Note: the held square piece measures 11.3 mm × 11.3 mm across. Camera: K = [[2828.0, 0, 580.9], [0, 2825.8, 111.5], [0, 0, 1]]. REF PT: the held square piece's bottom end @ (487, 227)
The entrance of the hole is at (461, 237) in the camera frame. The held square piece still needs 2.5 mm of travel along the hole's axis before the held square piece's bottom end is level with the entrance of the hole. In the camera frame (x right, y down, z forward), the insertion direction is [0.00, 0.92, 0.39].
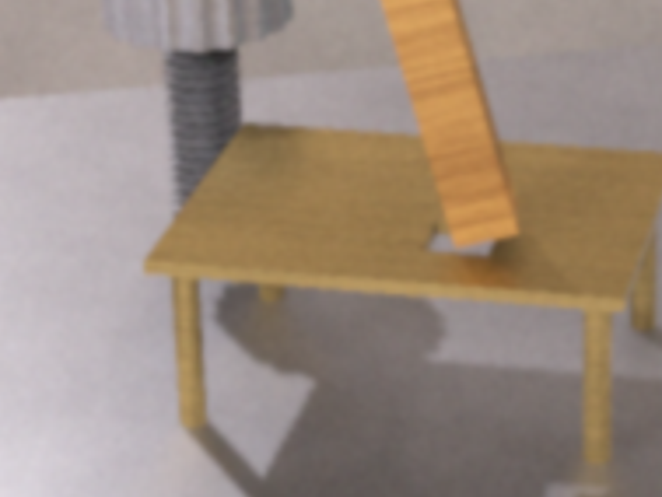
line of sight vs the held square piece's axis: 67 deg
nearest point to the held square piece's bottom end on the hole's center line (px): (461, 225)
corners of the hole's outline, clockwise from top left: (437, 221), (500, 226), (486, 254), (422, 249)
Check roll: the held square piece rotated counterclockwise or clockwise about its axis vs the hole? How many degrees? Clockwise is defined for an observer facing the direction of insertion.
counterclockwise, 11 deg
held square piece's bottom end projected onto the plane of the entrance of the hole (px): (487, 240)
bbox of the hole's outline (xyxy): [422, 221, 500, 254]
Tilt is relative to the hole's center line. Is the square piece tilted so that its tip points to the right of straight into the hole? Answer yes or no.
yes
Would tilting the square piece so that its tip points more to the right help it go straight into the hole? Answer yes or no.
no
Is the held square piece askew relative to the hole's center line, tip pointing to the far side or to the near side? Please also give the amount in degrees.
near side, 1 deg
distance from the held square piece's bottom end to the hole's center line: 5 mm
